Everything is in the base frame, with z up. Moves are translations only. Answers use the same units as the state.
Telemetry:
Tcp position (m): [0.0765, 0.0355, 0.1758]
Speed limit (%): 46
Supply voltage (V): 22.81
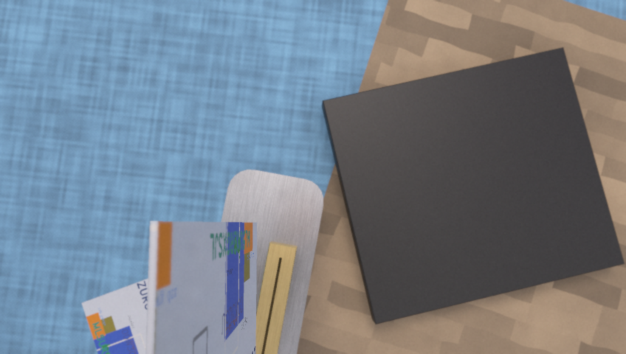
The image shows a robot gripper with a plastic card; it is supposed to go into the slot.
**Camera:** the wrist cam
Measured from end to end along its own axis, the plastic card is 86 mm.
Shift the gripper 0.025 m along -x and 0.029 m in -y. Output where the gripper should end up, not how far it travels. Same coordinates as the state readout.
[0.0515, 0.0065, 0.1758]
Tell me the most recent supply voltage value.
22.81 V
